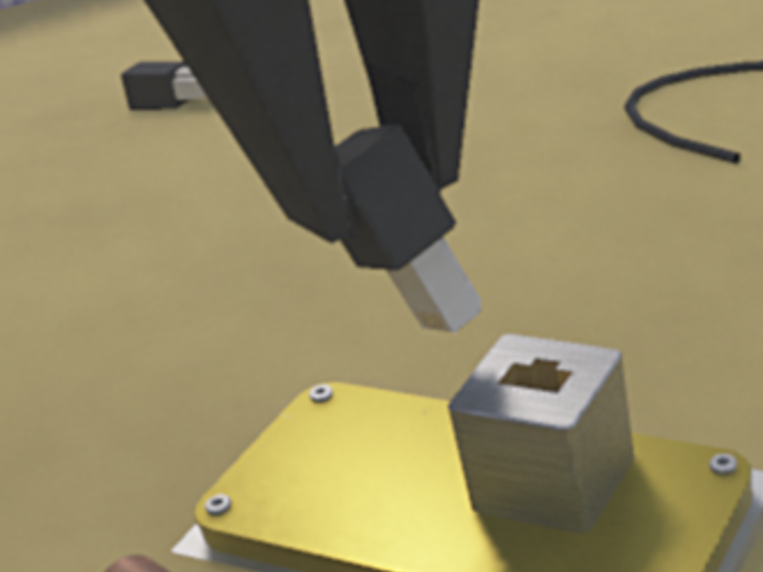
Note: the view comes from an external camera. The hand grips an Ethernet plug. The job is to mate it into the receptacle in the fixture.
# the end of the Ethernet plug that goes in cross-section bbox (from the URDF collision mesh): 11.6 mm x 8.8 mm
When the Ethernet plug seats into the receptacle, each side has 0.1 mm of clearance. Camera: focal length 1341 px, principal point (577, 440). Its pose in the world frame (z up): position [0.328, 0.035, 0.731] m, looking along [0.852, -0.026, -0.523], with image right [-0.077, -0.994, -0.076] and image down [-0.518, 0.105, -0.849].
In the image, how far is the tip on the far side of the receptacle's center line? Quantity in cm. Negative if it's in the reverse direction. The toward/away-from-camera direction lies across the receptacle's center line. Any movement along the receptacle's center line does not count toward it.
0.9
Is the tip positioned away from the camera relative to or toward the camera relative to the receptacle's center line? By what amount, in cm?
0.9 cm away
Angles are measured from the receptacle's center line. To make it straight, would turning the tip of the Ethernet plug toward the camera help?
No
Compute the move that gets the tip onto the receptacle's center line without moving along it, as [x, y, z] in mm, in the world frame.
[-7.9, -12.6, -0.1]
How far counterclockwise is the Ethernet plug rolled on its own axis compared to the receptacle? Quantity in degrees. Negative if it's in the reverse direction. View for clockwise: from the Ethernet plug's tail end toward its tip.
-25
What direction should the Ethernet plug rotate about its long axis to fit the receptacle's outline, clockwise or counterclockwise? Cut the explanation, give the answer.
counterclockwise
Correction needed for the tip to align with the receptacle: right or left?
right
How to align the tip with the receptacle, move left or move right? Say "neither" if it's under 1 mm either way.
right
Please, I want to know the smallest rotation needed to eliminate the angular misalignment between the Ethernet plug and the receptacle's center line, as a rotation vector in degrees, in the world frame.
[19, -9, 3]
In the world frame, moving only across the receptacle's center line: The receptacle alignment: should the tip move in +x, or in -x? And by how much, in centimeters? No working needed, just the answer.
0.8 cm -x
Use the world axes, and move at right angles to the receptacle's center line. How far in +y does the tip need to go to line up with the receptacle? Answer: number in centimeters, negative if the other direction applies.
-1.3
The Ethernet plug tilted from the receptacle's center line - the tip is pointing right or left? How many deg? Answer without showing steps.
19 degrees right
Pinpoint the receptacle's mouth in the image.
(535, 377)
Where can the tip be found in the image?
(452, 320)
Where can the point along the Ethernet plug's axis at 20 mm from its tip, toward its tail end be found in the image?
(391, 222)
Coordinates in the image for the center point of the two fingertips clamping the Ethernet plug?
(374, 204)
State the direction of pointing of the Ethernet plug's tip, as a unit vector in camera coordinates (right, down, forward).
[0.46, 0.77, 0.44]
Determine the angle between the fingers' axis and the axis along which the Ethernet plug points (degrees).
22
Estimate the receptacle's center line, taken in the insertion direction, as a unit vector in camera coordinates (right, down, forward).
[0.12, 0.78, 0.61]
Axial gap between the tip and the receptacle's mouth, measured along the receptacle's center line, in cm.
0.9 cm
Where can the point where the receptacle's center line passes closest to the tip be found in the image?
(527, 333)
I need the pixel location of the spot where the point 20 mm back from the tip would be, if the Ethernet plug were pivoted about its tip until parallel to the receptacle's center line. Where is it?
(430, 217)
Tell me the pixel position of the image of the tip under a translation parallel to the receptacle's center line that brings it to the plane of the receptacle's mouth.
(461, 363)
